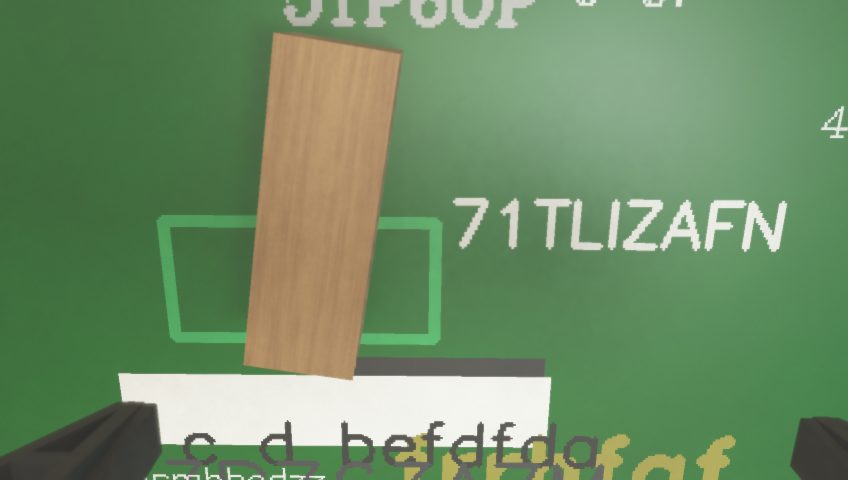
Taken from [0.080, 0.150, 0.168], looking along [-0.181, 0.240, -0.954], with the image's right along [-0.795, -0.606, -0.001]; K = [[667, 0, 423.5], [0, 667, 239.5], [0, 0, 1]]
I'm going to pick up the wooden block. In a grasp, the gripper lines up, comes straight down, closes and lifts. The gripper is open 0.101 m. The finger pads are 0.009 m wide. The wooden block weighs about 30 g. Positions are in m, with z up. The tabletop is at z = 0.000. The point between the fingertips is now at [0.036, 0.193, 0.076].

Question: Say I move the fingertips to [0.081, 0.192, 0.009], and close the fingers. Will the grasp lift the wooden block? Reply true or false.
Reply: true

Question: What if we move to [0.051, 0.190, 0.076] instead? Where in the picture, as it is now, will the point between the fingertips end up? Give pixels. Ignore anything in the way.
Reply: [417, 366]

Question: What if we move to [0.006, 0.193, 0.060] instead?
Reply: [596, 471]
